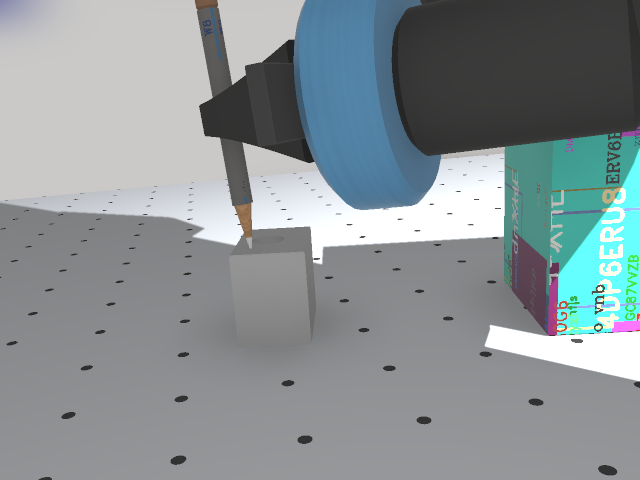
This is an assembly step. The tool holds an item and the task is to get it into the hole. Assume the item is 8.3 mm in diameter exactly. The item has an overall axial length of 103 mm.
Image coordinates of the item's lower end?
(250, 248)

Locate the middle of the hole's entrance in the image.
(268, 239)

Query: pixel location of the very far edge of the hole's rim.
(267, 235)

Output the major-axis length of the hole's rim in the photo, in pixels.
33

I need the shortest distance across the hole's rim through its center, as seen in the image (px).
8

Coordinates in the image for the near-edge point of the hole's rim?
(268, 243)

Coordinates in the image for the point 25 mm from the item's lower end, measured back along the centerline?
(239, 187)

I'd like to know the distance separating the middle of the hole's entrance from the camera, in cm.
27.4 cm

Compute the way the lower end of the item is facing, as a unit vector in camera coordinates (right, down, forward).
[0.16, 0.97, 0.18]

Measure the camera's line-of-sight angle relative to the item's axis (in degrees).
79.8

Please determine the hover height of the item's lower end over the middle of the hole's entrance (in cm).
0.11

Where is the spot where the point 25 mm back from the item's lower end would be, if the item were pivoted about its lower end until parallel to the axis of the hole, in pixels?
(244, 187)

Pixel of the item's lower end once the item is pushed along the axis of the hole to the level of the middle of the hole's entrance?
(251, 251)

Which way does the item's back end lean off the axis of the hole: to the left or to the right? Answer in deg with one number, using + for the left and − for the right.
4.7

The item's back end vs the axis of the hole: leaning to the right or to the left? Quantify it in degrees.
4.7° left

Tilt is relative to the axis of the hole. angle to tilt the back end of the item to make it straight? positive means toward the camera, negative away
+4.7°

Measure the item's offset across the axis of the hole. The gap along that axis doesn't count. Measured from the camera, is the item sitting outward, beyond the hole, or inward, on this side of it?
Inward

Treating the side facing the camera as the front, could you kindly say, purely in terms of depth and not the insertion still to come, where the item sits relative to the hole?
In front of it

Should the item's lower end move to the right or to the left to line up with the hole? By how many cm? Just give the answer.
0.75 cm right

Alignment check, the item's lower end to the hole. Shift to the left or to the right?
right
